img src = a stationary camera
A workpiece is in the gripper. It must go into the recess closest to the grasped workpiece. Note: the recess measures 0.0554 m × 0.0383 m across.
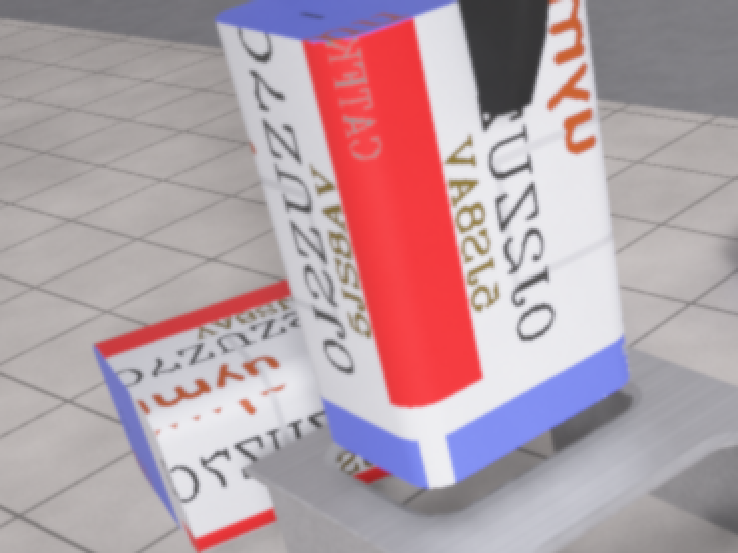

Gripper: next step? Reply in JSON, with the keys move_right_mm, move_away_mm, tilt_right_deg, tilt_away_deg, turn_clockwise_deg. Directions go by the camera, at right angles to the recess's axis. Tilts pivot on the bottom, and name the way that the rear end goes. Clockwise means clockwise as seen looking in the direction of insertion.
{"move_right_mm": -0.2, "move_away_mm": 0.1, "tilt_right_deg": 0, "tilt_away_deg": 0, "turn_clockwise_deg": 0}

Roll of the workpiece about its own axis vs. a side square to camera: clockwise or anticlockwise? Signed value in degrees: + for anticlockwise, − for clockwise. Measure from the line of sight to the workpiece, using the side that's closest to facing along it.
35
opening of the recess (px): (484, 424)
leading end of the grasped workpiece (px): (482, 404)
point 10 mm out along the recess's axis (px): (476, 381)
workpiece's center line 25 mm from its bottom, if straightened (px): (459, 289)
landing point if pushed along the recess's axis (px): (486, 424)
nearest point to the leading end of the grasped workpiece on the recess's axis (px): (480, 404)
